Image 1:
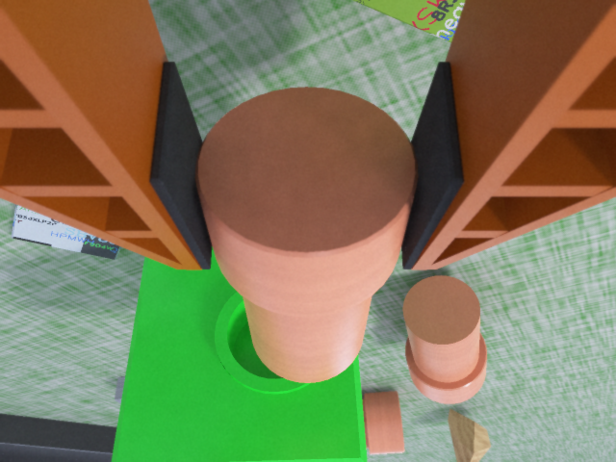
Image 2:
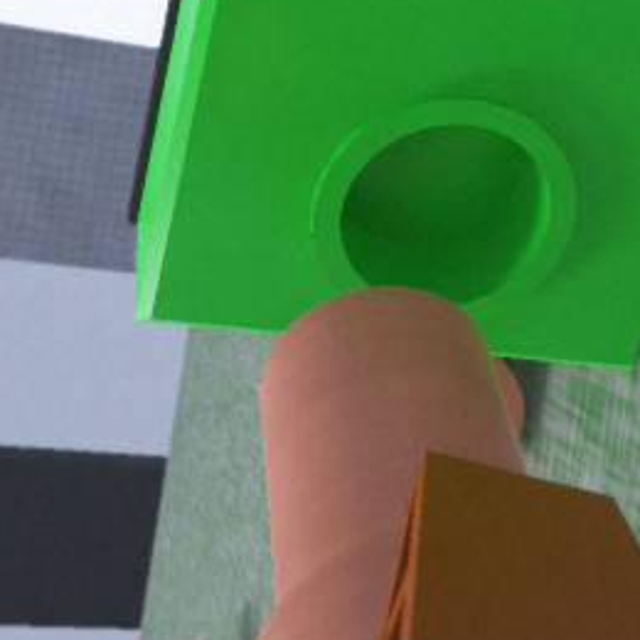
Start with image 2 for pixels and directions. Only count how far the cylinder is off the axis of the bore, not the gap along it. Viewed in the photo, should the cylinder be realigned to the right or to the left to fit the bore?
Right

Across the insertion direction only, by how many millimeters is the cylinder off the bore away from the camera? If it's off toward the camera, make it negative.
+3.2 mm
